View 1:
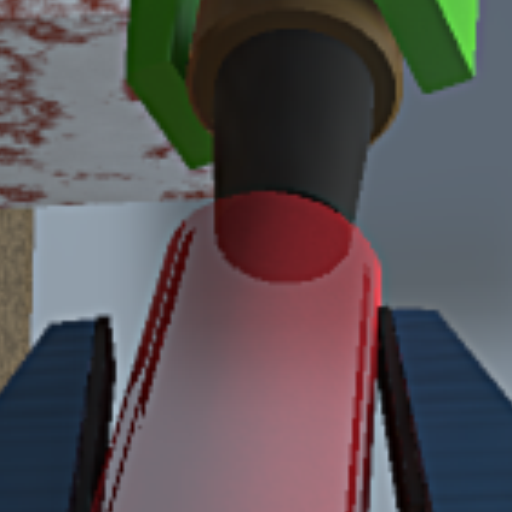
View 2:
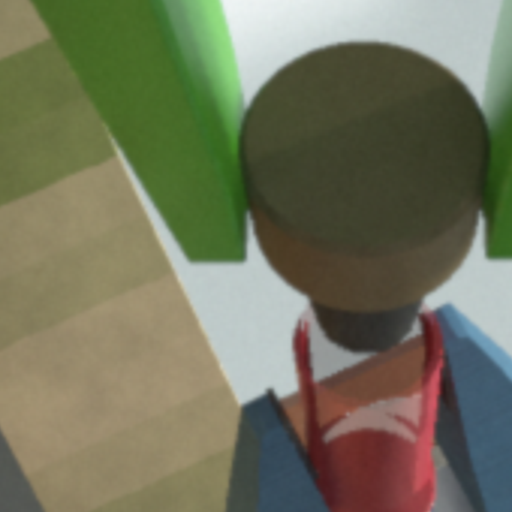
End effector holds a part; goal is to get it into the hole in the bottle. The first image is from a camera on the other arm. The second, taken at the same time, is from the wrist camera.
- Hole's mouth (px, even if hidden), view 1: [272, 278]
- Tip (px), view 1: [282, 238]
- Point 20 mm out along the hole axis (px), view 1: [289, 175]
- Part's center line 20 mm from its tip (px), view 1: [291, 129]
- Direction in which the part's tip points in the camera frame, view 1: [-0.06, 0.66, -0.75]
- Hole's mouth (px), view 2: [367, 341]
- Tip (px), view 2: [366, 307]
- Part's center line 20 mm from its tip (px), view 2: [365, 242]
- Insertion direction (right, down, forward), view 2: [-0.01, 0.43, 0.90]
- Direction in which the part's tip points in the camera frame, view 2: [-0.02, 0.31, 0.95]
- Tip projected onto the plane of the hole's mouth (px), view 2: [366, 336]
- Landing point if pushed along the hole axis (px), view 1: [275, 285]

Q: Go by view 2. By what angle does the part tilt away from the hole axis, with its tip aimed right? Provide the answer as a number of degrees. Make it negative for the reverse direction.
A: -0.2

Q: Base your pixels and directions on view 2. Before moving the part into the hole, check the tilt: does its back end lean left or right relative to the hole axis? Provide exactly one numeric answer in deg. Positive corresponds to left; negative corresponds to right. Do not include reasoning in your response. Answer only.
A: -0.2

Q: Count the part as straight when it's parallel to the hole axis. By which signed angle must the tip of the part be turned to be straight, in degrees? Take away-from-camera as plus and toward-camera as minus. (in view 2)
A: -7.3°

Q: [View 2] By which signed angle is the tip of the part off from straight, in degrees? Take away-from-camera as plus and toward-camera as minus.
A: +7.3°

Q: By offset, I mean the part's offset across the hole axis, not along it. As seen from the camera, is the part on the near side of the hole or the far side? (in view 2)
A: far
